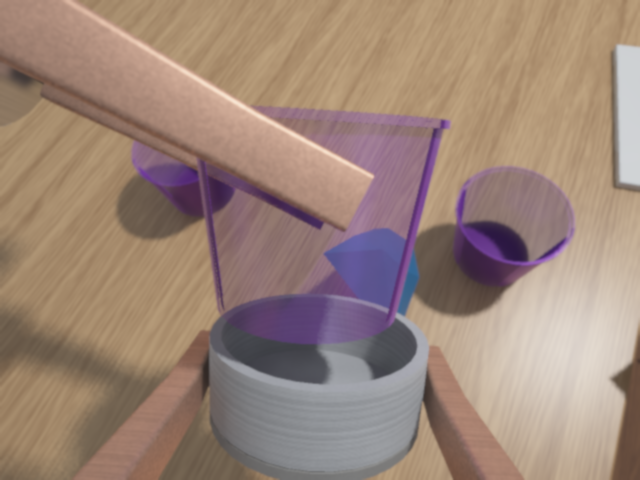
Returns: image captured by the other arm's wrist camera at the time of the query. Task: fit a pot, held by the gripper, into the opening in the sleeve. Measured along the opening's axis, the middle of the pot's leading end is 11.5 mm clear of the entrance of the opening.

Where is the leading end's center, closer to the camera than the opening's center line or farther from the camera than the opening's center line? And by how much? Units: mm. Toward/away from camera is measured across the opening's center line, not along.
6 mm closer
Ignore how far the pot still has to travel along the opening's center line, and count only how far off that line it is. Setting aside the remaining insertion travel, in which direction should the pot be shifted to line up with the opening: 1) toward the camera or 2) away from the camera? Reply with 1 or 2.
2
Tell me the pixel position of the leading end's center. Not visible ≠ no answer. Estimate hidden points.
(307, 303)
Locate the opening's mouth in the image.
(319, 332)
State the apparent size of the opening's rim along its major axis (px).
196
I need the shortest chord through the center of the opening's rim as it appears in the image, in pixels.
86
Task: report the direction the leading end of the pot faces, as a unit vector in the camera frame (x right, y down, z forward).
[-0.06, 0.97, 0.24]
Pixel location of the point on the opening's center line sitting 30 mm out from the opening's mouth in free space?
(325, 239)
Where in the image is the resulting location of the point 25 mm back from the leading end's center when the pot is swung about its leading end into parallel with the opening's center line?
(311, 220)
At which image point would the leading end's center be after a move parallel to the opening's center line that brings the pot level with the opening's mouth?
(305, 339)
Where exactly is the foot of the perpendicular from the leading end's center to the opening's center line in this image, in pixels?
(321, 297)
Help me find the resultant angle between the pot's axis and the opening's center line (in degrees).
0
